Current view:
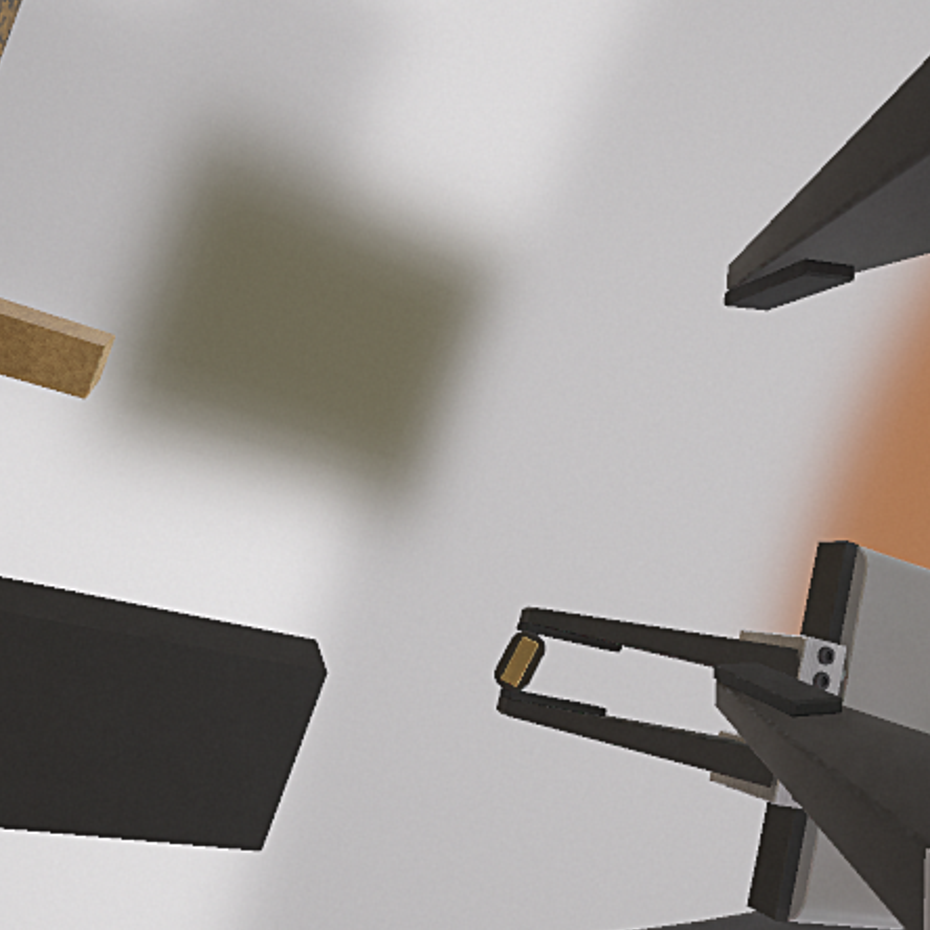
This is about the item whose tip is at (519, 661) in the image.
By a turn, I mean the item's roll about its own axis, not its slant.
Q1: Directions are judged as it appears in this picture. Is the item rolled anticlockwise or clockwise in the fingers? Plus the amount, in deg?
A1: clockwise, 13.6°
